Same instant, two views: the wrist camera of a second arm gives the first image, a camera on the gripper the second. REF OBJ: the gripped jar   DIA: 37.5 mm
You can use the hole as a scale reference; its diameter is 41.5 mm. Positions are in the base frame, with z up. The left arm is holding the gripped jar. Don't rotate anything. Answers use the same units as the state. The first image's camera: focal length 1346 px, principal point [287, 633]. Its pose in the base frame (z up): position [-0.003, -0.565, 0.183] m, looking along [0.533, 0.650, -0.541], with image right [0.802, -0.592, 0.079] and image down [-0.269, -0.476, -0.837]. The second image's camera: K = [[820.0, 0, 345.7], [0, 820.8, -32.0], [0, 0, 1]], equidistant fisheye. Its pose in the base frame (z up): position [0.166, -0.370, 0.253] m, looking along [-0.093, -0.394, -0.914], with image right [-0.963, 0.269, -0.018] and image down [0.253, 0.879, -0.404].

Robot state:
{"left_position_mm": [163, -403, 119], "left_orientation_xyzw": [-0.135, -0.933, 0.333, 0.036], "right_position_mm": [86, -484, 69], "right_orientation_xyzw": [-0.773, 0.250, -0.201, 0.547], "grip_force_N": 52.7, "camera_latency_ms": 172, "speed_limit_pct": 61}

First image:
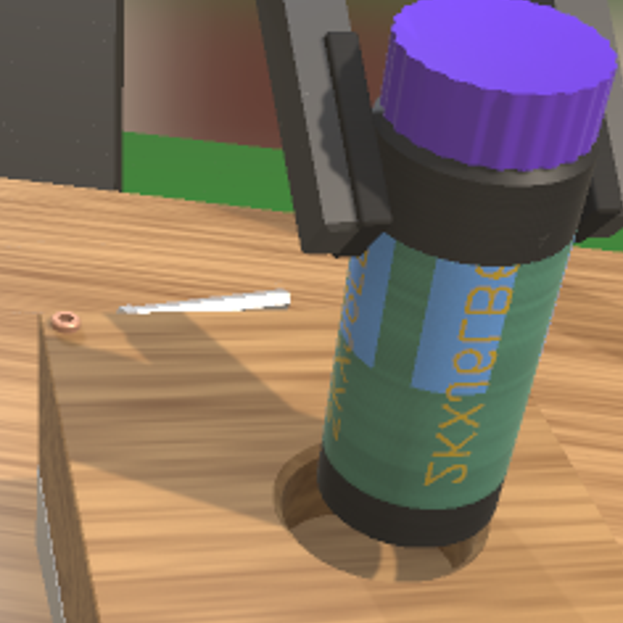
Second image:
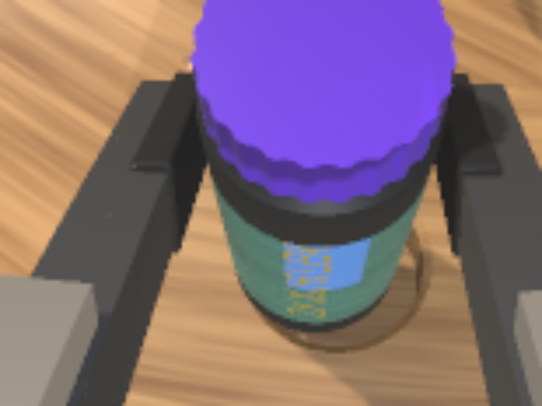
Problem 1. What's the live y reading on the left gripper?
-403
